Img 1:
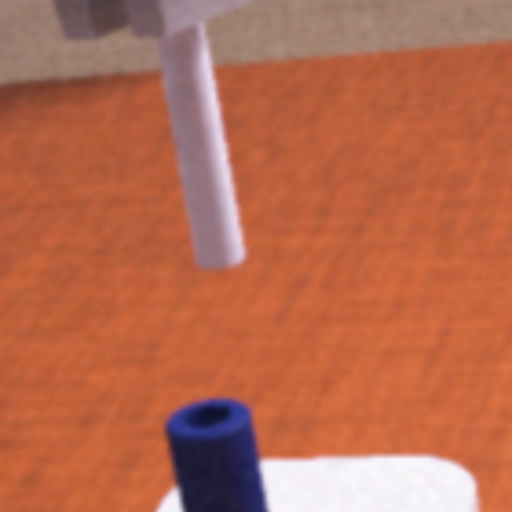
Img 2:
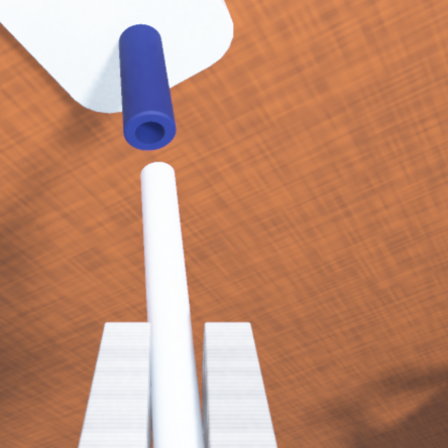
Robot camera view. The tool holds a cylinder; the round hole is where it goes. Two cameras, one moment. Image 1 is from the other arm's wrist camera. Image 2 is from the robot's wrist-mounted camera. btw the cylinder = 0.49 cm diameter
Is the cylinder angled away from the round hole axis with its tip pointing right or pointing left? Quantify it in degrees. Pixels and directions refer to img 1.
0 degrees
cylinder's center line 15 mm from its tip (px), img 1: (195, 123)
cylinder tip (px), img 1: (220, 262)
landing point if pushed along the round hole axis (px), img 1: (245, 395)
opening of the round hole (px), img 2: (150, 132)
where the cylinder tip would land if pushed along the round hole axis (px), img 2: (150, 108)
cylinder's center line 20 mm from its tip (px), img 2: (166, 291)
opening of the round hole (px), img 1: (207, 416)
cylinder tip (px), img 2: (157, 173)
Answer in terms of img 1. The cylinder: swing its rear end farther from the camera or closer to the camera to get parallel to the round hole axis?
closer
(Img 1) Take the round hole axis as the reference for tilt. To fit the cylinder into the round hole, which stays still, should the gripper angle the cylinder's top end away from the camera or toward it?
Angle the top end 2 degrees toward the camera.
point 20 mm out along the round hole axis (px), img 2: (160, 224)
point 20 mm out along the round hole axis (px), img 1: (173, 238)
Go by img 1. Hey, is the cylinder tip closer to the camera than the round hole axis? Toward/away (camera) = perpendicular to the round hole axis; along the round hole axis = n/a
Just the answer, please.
no
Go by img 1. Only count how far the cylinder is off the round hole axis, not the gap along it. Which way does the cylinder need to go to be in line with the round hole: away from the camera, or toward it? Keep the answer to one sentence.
It needs to go toward the camera.
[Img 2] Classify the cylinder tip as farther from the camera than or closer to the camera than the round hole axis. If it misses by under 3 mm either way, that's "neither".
closer
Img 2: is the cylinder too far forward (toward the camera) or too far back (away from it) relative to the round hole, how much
too far forward, 5.5 mm
